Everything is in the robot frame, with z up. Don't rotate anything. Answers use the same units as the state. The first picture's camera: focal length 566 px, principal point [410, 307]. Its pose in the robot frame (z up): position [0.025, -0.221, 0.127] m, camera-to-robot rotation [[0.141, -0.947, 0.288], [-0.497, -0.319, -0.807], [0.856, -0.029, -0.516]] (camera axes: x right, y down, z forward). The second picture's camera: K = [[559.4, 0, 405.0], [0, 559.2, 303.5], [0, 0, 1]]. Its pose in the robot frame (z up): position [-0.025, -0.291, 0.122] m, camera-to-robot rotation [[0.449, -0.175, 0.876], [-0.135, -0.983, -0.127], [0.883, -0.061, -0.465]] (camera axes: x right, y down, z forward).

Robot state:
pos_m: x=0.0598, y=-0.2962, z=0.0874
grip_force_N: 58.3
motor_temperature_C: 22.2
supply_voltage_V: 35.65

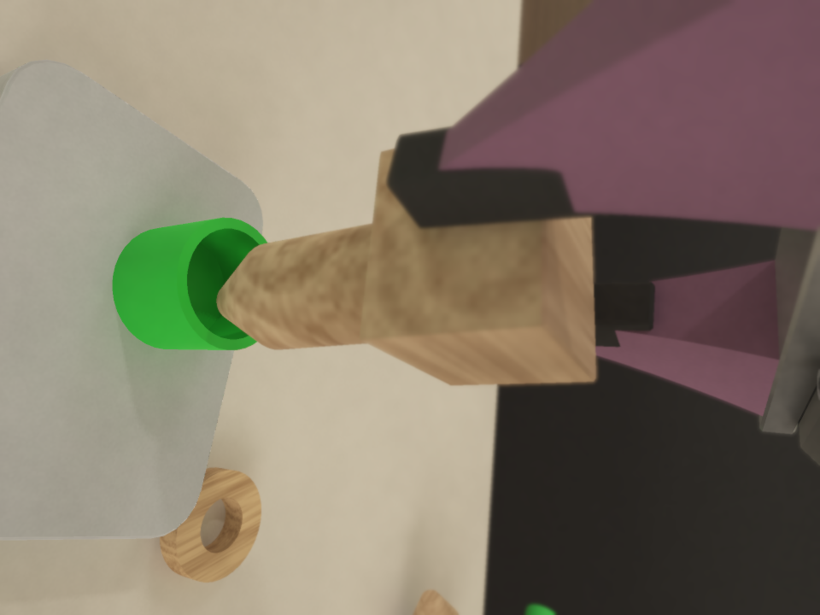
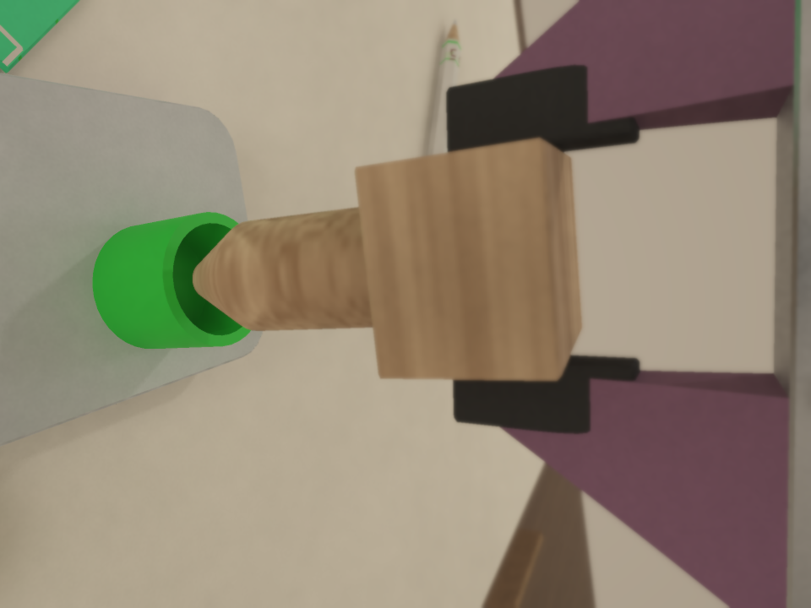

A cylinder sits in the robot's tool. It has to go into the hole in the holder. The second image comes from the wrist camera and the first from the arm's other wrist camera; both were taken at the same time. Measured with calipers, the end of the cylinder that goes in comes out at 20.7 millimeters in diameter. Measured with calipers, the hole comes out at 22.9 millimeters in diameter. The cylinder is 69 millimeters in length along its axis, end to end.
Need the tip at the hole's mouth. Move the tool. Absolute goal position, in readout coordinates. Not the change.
x=0.0640, y=-0.2966, z=0.0870
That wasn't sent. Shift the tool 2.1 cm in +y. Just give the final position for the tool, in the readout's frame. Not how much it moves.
x=0.0598, y=-0.2752, z=0.0874
